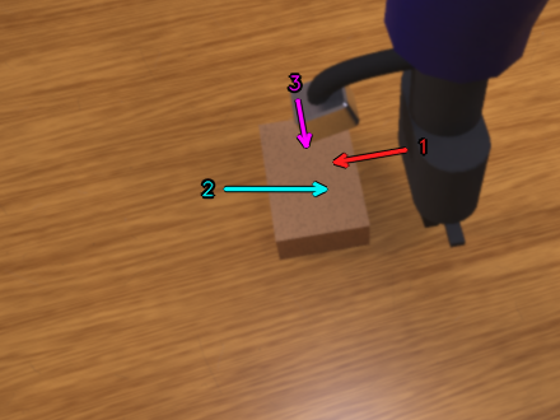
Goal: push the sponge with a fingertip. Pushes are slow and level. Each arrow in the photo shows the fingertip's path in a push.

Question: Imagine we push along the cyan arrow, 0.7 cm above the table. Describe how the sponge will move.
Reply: It slides along with almost no turn.
